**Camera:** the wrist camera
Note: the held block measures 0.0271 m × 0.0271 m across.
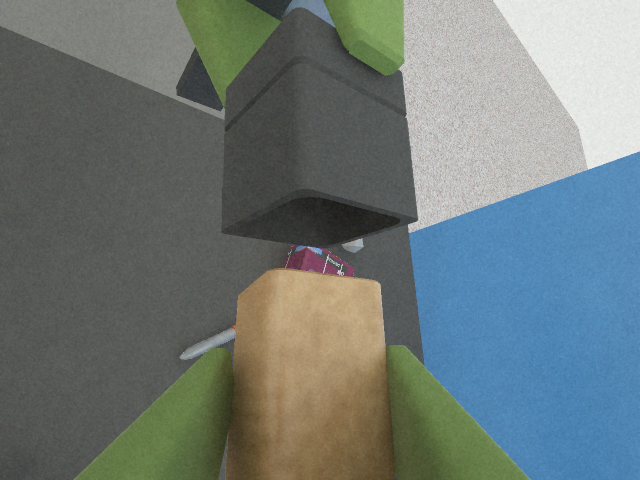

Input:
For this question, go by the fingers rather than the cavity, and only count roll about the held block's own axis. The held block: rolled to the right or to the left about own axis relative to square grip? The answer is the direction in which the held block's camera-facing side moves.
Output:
Right

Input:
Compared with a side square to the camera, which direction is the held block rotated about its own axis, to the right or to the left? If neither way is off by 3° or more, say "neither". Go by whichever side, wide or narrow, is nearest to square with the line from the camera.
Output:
Right

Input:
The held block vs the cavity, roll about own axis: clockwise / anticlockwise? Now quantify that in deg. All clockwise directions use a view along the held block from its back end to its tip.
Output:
Anticlockwise, 13°

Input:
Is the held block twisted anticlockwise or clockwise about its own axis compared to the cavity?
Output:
Anticlockwise

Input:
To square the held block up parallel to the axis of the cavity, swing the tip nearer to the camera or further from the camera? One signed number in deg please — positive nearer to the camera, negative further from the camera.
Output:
8

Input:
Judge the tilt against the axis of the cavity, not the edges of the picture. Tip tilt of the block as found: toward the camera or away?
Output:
As found, the tip is tilted 8° away from the camera.

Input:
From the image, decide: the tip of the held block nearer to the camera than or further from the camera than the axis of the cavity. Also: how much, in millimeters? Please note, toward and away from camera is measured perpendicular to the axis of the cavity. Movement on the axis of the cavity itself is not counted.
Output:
Further, 10 mm

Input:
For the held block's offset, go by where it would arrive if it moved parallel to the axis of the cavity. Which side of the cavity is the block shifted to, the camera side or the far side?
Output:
The far side, 10 mm.

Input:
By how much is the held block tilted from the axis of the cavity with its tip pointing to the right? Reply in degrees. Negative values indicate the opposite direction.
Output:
1

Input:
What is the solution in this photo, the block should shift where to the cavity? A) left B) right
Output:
B

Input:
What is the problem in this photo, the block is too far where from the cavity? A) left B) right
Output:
A

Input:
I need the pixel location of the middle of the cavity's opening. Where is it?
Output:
(317,226)

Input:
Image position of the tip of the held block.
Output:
(306,289)

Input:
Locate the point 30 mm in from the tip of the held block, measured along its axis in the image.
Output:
(306,432)

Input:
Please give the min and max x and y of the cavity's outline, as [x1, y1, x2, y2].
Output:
[229, 193, 409, 246]

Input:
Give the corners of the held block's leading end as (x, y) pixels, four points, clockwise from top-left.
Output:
(237,296), (272,266), (383,281), (329,304)

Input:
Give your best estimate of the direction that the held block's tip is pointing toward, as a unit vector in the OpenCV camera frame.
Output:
[-0.02, -0.92, 0.38]

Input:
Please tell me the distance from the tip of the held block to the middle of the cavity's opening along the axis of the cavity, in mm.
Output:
13 mm

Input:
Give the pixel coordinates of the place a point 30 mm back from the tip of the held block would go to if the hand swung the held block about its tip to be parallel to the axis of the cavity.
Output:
(309,428)

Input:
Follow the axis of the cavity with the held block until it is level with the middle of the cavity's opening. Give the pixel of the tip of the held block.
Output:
(304,238)
